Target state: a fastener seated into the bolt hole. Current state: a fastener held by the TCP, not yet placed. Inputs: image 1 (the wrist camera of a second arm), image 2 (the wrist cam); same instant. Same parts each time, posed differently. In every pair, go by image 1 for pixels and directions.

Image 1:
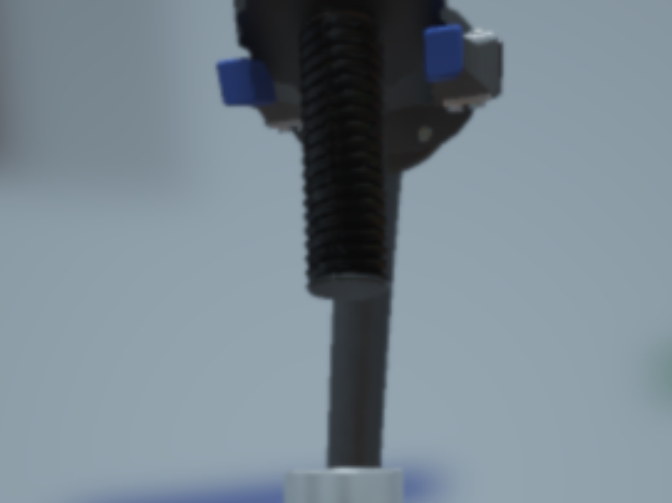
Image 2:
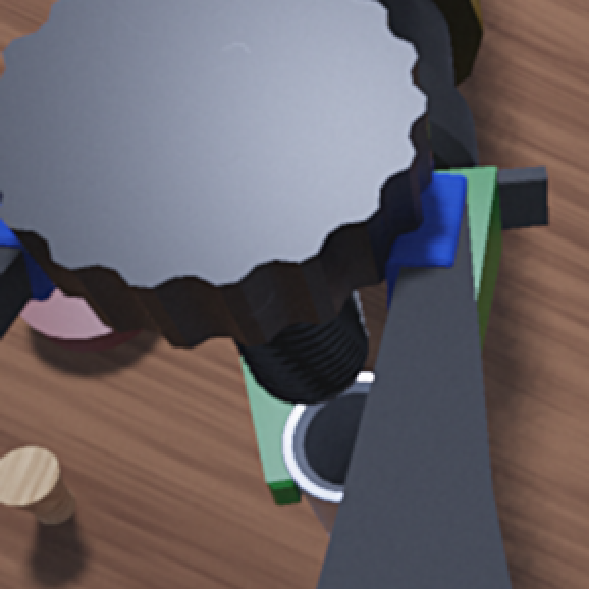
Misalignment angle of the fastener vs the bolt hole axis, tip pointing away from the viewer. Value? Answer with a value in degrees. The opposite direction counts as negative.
1
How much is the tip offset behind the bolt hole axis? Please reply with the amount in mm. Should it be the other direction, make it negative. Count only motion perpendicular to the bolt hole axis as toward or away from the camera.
-1.0
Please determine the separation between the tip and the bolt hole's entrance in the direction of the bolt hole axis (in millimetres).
41.6 mm

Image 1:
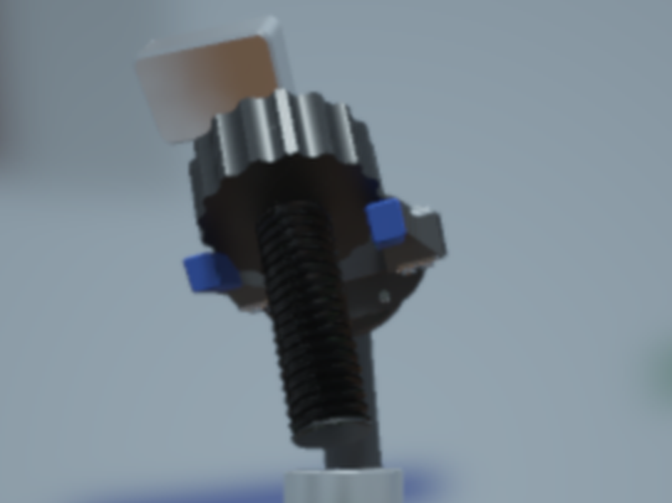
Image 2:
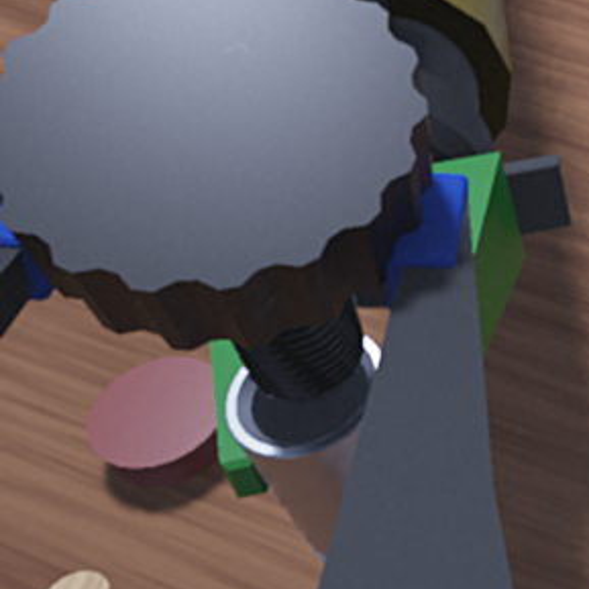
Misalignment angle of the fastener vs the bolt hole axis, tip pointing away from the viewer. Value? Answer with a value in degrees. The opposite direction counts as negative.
-15
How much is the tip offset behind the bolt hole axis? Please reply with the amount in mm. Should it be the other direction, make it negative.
-1.7
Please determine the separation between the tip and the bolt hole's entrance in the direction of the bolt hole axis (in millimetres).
7.7 mm

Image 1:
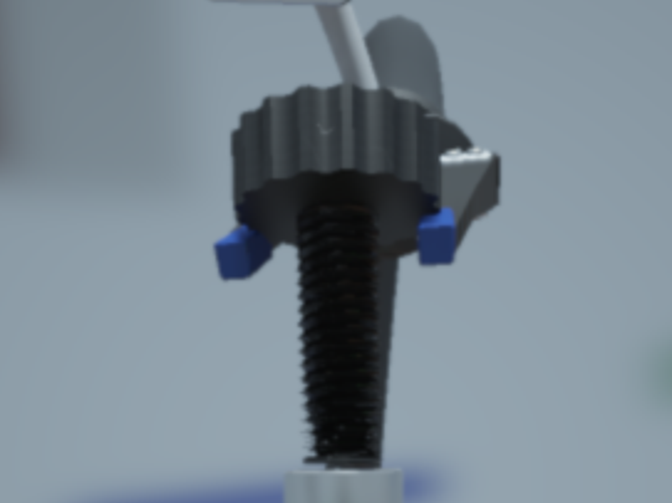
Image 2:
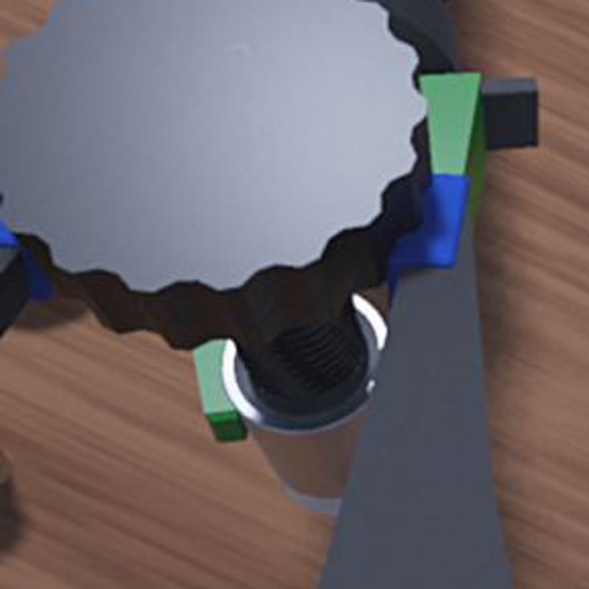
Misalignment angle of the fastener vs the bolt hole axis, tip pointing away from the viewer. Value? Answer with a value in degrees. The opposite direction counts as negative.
0
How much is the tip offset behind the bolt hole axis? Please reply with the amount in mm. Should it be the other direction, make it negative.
-0.2
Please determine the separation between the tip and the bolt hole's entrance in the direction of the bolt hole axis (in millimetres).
1.5 mm

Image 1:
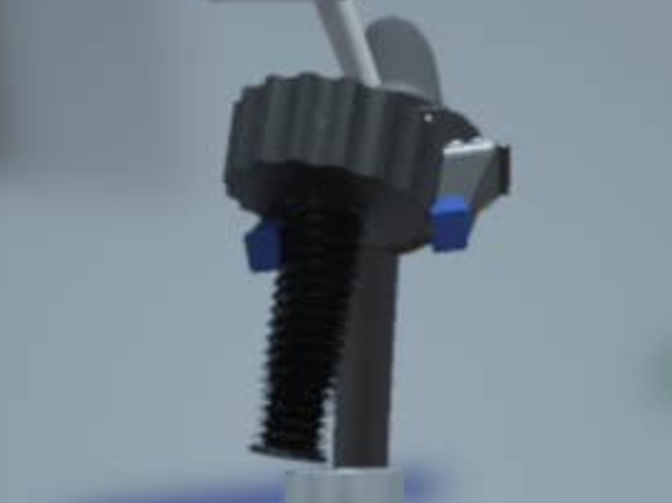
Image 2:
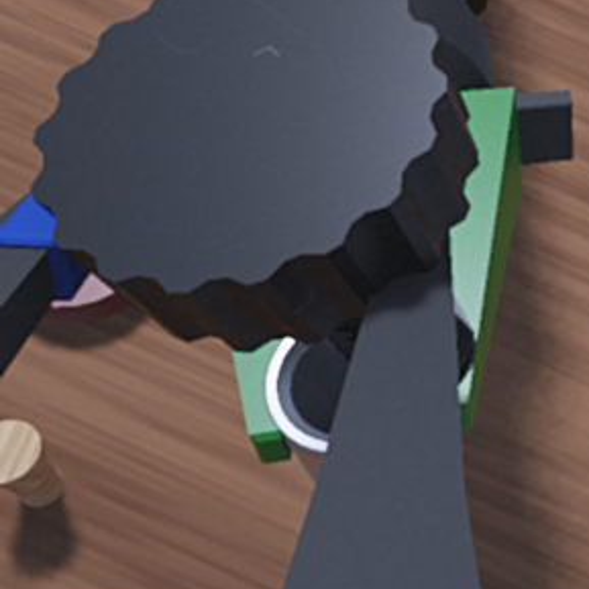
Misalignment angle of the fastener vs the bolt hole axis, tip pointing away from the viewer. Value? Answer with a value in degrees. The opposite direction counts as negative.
3
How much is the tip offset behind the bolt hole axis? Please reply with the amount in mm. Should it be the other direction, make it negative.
-0.2
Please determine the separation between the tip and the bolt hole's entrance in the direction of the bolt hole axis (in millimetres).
3.1 mm
